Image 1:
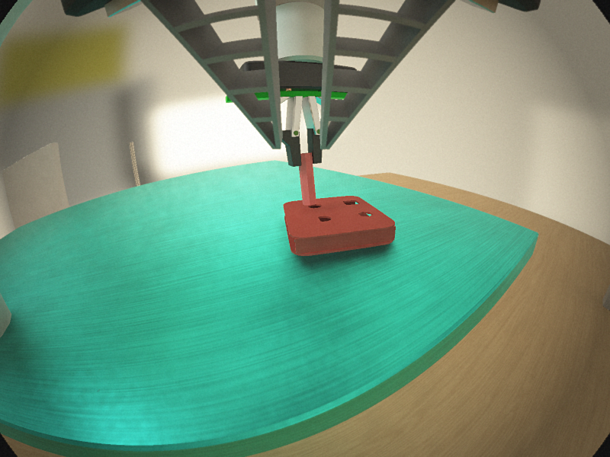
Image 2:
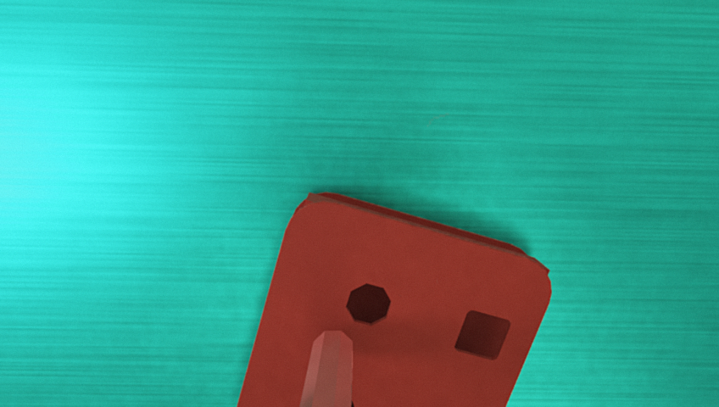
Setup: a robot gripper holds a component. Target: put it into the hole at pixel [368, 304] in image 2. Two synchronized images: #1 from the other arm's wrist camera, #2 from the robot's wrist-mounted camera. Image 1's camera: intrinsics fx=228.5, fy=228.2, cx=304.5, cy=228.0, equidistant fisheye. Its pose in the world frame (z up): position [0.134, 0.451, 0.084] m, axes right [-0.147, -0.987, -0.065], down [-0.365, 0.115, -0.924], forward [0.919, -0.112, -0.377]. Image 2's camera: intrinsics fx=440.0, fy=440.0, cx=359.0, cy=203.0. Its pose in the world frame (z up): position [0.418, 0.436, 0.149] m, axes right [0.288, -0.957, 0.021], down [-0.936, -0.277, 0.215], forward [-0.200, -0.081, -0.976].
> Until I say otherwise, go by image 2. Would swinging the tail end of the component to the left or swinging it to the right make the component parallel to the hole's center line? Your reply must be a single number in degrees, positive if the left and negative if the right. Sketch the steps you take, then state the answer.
Tip at x=333, y=349
20 mm back along its center line: x=328, y=386
If it were straight, that would be at x=330, y=388
The difference has a component of 1.8 px to the left
At about 3.7 px/mm, that's 1.8 / 3.7 = 0.5 mm
Its tail end leans asin(0.5 / 20) = 1° that way, so its tip points to the right
Final answer: -1
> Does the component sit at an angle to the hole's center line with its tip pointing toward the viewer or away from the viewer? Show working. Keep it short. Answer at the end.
Tip at x=333, y=349
20 mm back along its center line: x=328, y=386
If it were straight, that would be at x=330, y=388
The difference has a component of 2.2 px toward the viewer
At about 3.28 px/mm, that's 2.2 / 3.28 = 0.7 mm
Its tail end leans asin(0.7 / 20) = 2° that way, so its tip points away from the viewer
Final answer: away
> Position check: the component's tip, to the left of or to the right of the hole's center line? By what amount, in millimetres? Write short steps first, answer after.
Tip at x=333, y=349, hole at x=368, y=304
Gap along the axis ≈ 7.4 mm
Pushed straight in, it lands at x=334, y=337
Its miss has a component of 34.8 px to the left
Scale that way ≈ 3.04 px/mm
Offset = 34.8 / 3.04 = 11.4 mm
Final answer: left, 11.4 mm
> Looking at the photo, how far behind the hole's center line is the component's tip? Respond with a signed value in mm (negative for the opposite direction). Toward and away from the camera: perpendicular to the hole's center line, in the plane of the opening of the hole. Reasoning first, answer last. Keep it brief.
Image 2: tip at x=333, y=349, hole at x=368, y=304
Image 1: tip at x=309, y=203, hole at x=315, y=206
Let g be the gap along the axis, d the offset away from image 2's camera, and s the offset to the right in image 2
s ≈ -11.4 mm
In image 2 it looks 12.5 mm out along the axis: 0.43 g + 0.9 d + 0.08 s = 12.5
In image 1 it looks 2.7 mm out along the axis: 0.96 g - 0.26 d + 0.13 s = 2.7
Solving: g = 7.4 mm, d = 11.4 mm
Final answer: 11.4
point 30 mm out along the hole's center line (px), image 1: x=313, y=177
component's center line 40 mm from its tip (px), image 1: x=305, y=162
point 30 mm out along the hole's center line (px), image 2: x=373, y=355
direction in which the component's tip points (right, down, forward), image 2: [0.00, -0.18, 0.98]
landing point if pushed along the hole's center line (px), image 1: x=310, y=210
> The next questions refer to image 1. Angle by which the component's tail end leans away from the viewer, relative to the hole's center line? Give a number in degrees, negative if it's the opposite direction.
1
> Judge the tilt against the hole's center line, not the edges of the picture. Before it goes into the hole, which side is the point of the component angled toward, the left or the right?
It's angled toward the right.
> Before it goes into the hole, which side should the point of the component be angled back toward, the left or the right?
It should be angled back toward the left.
